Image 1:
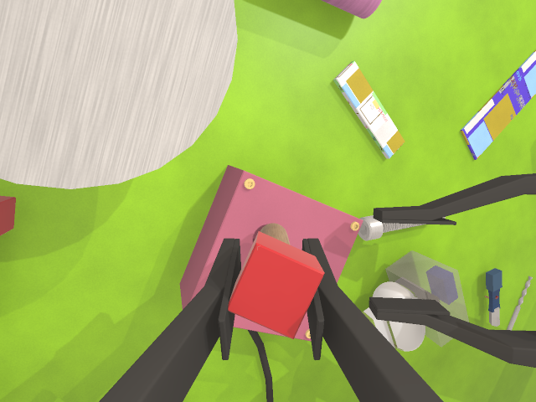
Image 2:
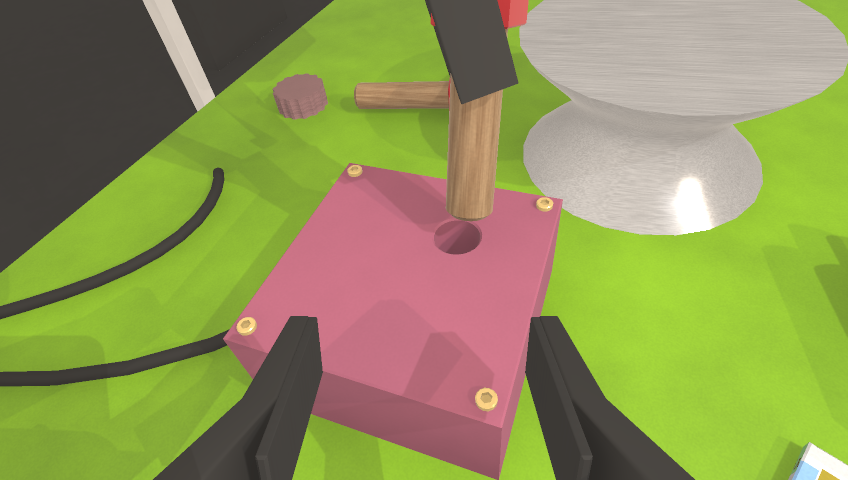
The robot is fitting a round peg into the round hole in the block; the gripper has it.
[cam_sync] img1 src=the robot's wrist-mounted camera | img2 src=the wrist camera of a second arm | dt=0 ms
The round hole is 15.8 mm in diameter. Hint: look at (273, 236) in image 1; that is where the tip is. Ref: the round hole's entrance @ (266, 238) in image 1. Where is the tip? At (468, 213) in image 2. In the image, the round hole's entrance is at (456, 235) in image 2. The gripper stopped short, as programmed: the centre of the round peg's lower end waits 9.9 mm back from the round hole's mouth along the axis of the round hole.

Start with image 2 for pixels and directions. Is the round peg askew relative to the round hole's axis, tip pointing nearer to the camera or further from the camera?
nearer
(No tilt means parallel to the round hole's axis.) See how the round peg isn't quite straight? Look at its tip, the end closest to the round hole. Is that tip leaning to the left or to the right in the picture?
Left
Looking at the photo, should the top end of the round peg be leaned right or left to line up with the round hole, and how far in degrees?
Left, 5°
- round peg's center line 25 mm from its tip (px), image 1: (273, 248)
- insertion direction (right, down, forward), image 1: [-0.34, -0.17, 0.92]
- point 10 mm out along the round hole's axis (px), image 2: (455, 214)
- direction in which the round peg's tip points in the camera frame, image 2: [-0.01, 0.89, 0.45]
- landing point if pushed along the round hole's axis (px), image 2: (469, 234)
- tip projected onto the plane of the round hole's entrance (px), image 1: (266, 231)
